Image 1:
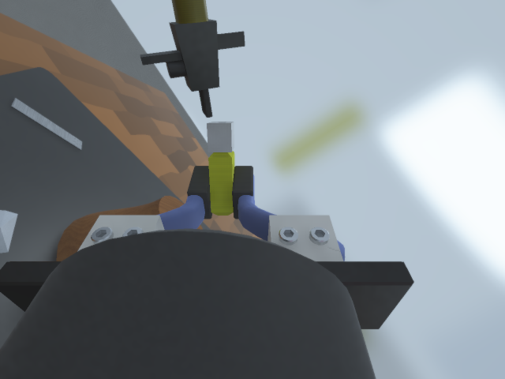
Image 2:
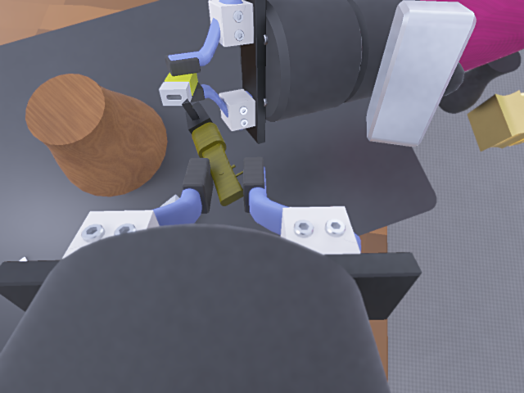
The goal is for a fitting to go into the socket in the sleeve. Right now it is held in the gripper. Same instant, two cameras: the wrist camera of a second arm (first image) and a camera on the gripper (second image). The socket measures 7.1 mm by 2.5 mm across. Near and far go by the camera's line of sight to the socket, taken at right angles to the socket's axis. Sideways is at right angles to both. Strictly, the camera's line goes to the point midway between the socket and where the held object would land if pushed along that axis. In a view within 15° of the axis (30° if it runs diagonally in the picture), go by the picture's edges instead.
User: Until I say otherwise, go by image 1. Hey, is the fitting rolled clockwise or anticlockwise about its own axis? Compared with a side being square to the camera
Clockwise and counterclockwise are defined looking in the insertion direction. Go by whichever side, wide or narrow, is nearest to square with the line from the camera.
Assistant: Anticlockwise
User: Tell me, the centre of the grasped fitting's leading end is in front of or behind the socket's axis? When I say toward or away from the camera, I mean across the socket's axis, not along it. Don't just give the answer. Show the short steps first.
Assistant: Image 1: tip at (207, 114), socket at (221, 122)
Image 2: tip at (193, 106), socket at (174, 97)
Let g be the gap along the axis, d the offset away from image 1's camera, and s the offset to the right in image 1
s ≈ -4.3 mm
In image 1 it looks 2.5 mm out along the axis: 1.0 g + 0.04 d = 2.5
In image 2 it looks 9.3 mm across the axis (right is positive): -0.73 d - 0.69 s = 9.3
Solving: g = 2.8 mm, d = -8.7 mm
Answer: In front
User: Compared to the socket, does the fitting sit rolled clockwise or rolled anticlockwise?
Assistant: Anticlockwise
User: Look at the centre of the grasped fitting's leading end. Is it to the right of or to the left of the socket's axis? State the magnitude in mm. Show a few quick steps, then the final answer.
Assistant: Tip at (207, 114), socket at (221, 122)
Gap along the axis ≈ 2.9 mm
Pushed straight in, it lands at (207, 123)
Its miss has a component of 13.3 px to the left
Scale that way ≈ 3.09 px/mm
Offset = 13.3 / 3.09 = 4.3 mm
Answer: 4.3 mm left
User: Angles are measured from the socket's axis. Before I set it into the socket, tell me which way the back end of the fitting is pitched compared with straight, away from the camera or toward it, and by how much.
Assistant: Toward the camera by 19°
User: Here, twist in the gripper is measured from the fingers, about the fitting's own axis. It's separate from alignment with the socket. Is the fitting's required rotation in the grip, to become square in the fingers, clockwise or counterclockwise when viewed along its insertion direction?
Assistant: Clockwise
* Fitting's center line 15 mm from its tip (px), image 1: (198, 60)
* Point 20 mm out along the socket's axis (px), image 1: (219, 58)
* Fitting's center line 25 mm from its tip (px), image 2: (205, 134)
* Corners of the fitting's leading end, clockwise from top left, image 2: (186, 107), (198, 101), (200, 104), (188, 111)
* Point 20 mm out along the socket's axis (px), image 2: (164, 117)
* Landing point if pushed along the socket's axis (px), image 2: (194, 103)
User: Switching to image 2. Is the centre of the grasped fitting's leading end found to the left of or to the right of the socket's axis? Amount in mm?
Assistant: 9.5 mm right
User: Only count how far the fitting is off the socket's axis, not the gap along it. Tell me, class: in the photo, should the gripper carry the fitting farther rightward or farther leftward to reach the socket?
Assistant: It should carry it farther leftward.
